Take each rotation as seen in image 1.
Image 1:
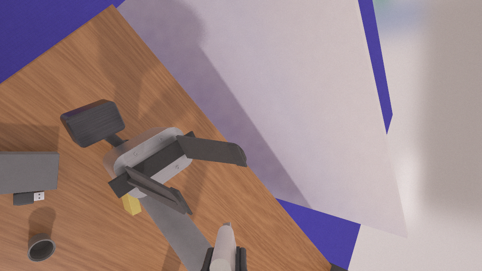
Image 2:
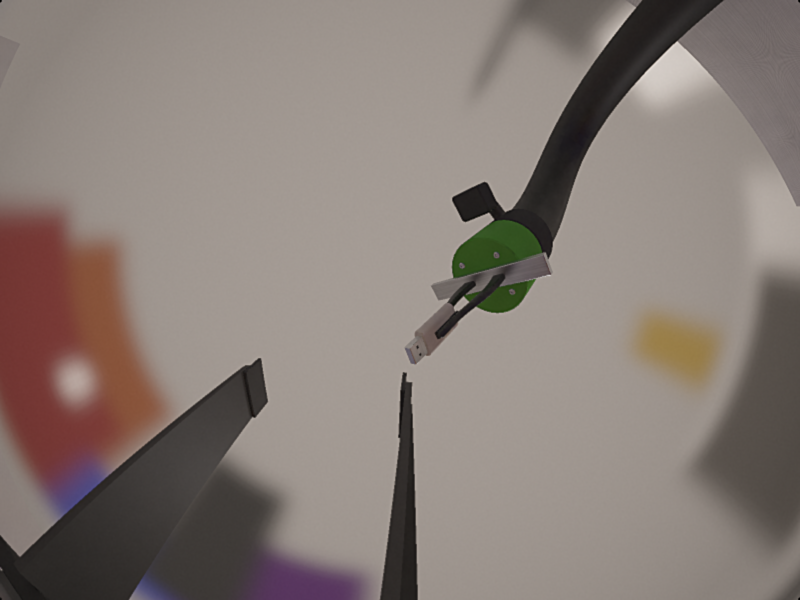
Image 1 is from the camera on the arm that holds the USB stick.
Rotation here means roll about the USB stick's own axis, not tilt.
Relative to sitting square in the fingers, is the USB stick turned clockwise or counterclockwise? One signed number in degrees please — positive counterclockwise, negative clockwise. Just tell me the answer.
11
